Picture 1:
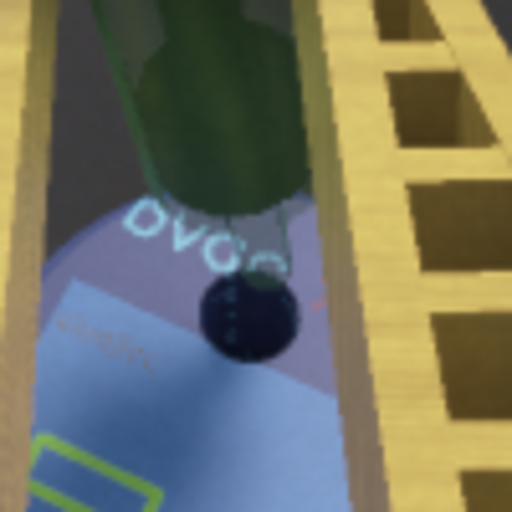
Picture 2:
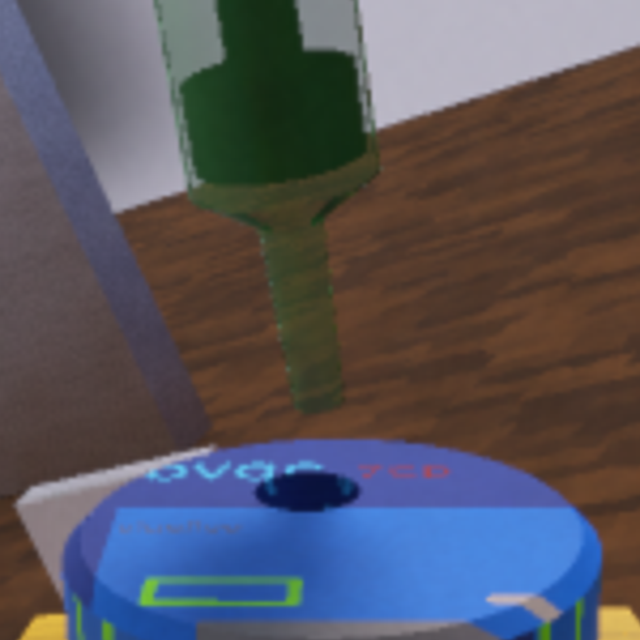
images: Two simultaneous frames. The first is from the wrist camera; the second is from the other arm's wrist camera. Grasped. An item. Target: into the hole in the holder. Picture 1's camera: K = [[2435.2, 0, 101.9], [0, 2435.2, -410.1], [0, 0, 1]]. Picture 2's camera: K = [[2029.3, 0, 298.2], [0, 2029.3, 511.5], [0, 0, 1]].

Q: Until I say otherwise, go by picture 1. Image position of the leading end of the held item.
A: (267, 267)
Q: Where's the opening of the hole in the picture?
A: (249, 315)
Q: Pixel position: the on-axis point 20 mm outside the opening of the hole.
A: (251, 184)
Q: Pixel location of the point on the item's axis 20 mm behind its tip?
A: (232, 128)
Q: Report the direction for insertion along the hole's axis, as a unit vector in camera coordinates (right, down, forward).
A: [0.04, 0.68, 0.73]
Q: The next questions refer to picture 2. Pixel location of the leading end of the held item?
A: (319, 403)
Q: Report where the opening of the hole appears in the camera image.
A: (307, 491)
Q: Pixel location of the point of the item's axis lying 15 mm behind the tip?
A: (288, 207)
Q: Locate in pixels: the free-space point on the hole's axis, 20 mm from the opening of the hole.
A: (302, 228)
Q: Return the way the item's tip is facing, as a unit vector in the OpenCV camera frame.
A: [0.15, 0.89, 0.43]
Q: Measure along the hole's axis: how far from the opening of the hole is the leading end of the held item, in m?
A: 0.007 m
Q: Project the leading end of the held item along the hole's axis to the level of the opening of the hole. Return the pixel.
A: (320, 485)
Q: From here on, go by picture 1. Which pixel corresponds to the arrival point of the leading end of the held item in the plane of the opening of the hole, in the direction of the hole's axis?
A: (266, 308)
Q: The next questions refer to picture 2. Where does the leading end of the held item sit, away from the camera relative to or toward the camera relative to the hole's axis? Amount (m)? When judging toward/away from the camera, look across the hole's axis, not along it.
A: 0.001 m away
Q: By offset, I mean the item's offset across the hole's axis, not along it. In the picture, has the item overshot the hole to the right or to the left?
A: It has overshot to the right.
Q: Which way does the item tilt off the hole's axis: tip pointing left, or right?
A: Right
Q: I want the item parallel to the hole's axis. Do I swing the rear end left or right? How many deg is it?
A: 7 degrees right
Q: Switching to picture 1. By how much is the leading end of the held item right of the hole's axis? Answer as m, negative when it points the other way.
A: 0.001
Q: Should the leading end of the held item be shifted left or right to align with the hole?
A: Left
